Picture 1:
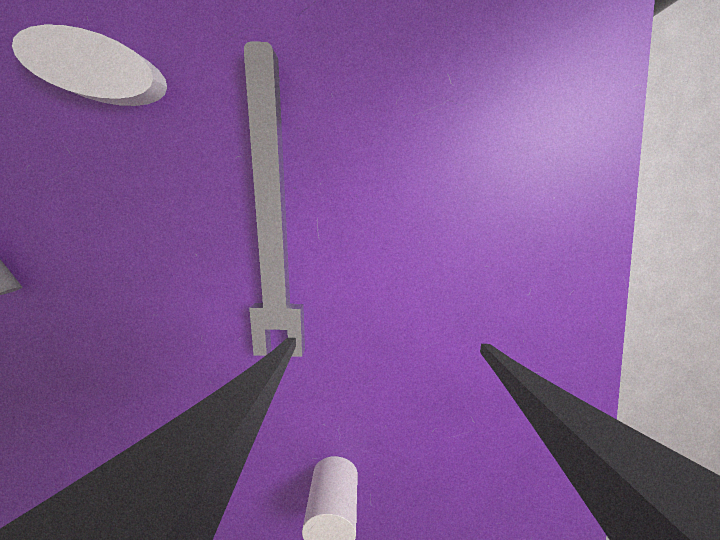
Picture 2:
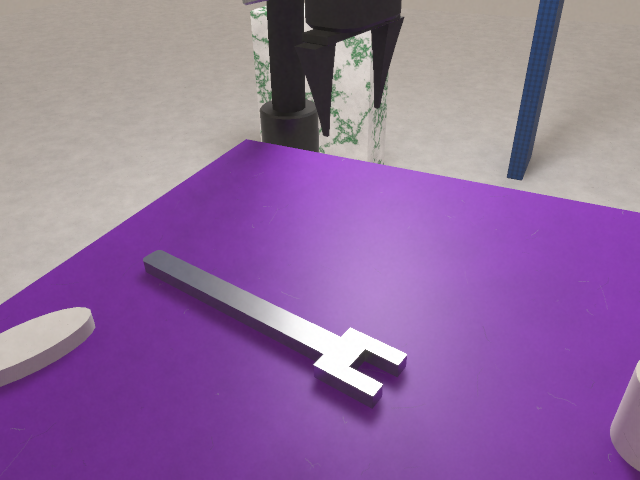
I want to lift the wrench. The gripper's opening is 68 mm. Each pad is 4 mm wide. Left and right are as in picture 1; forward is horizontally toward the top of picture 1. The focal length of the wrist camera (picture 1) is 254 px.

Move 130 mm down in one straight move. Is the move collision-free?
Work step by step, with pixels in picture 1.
Path of the gripper's tip: [387, 344] to [374, 266]
Height above the table: 152 mm to 22 mm
Nothing is in the way.
Answer: Yes.
